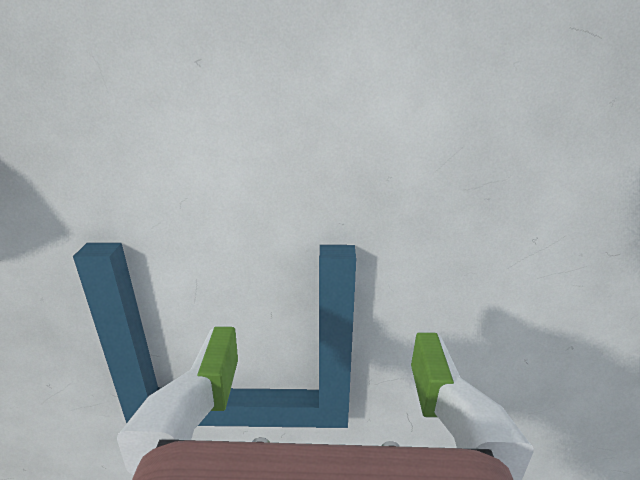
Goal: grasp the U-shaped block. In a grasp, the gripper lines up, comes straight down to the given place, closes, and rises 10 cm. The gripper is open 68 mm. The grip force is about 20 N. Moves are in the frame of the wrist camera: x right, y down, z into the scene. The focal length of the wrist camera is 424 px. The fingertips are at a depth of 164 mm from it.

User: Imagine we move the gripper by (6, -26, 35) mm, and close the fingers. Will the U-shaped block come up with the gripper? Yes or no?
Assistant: Yes

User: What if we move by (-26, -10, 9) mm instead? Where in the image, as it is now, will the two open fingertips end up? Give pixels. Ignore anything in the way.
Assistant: (176, 314) and (343, 319)

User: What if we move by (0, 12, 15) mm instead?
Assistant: (243, 364) and (405, 369)

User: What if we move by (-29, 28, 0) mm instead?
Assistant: (161, 417) and (337, 422)

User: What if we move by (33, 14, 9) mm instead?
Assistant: (323, 372) and (489, 377)
